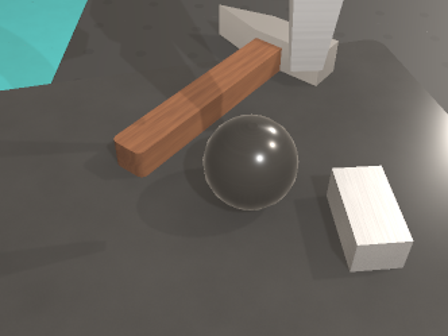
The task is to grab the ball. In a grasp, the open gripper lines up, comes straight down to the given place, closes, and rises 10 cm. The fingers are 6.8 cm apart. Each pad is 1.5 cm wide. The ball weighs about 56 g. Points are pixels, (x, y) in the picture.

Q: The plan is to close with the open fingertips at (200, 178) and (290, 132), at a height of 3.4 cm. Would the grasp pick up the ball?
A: Yes.
